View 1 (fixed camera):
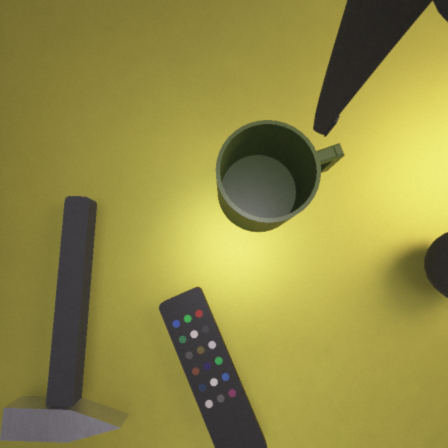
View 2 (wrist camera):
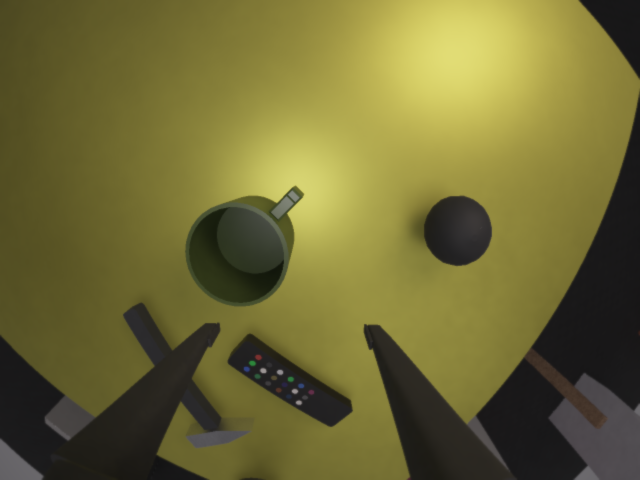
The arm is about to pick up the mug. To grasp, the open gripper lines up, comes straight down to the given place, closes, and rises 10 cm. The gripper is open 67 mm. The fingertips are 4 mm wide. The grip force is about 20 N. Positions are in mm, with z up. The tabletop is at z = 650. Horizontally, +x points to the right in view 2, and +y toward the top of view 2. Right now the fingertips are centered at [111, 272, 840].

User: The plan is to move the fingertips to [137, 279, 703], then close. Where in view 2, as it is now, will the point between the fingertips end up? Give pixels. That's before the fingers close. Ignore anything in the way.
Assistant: [330, 245]

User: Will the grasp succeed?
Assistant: No.
